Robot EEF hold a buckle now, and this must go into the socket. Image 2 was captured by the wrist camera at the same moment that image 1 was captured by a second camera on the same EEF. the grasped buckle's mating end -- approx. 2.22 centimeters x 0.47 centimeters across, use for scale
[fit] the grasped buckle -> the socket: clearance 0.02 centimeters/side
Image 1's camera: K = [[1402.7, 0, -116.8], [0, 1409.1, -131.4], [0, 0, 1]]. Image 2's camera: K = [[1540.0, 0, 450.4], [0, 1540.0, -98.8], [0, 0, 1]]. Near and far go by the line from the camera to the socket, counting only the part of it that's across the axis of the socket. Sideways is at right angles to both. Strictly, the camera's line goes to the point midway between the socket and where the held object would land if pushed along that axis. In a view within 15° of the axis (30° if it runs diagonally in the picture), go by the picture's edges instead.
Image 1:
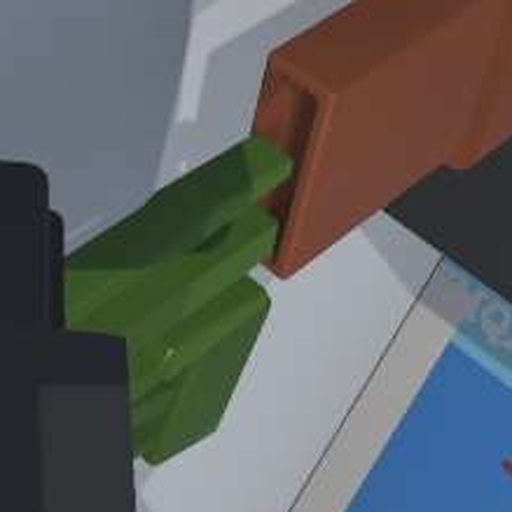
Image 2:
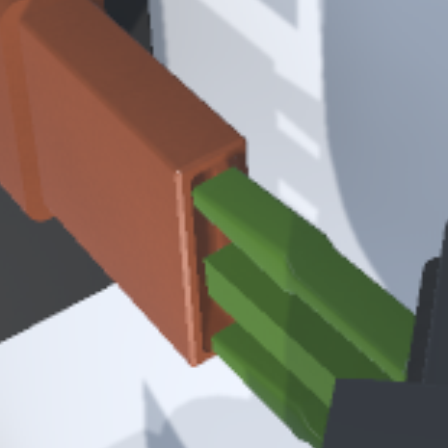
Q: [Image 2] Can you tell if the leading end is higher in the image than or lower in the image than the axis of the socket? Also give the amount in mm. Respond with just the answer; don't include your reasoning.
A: 0.0 mm
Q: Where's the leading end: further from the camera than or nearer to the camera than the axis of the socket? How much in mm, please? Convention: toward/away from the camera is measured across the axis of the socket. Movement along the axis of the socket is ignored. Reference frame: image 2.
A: nearer, 3.5 mm
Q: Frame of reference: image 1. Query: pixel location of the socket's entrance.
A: (275,171)
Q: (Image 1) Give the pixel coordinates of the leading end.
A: (259,221)
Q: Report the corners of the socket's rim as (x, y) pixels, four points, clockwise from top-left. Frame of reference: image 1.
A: (275,68), (320,99), (275,268), (235,236)
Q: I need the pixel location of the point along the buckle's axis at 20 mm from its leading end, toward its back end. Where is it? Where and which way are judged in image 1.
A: (107,327)
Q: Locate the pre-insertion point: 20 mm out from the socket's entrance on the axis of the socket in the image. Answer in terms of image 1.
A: (130,270)
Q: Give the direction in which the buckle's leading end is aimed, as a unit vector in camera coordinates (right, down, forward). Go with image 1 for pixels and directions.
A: [0.80, -0.35, 0.48]
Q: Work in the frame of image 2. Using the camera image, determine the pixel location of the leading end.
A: (224,261)
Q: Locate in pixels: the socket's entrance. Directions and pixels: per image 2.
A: (220,258)
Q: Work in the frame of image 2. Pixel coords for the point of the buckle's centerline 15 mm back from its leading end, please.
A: (326,352)
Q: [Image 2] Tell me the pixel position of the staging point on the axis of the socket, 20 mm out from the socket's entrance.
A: (349,387)
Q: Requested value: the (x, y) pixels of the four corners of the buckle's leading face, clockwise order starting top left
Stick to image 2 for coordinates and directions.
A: (191,188), (235,164), (253,328), (213,353)
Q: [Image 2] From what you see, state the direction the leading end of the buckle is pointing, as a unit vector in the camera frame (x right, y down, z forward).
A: [-0.67, -0.36, 0.65]
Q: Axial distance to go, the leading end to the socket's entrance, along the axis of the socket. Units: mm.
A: 3.4 mm
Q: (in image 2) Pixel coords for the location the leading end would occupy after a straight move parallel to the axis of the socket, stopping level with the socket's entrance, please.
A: (203,241)
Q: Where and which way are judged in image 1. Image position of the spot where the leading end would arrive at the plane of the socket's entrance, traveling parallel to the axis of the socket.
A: (282,205)
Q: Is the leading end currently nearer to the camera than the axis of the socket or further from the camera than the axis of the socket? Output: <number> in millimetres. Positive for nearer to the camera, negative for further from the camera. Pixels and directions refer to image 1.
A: -2.1
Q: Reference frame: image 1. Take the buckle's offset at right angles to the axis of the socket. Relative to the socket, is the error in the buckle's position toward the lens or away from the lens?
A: Away from the lens
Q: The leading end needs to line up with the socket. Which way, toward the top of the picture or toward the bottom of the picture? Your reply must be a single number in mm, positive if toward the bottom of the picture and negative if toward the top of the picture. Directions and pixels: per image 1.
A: -2.9
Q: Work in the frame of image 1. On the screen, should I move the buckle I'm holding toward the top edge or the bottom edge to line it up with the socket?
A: top
